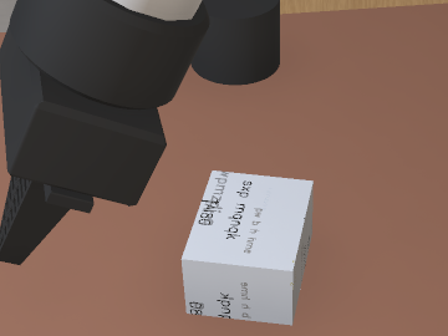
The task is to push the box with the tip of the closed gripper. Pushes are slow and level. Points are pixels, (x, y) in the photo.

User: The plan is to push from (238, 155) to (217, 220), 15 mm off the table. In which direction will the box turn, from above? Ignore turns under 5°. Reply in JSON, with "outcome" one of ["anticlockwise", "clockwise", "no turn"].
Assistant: {"outcome": "anticlockwise"}
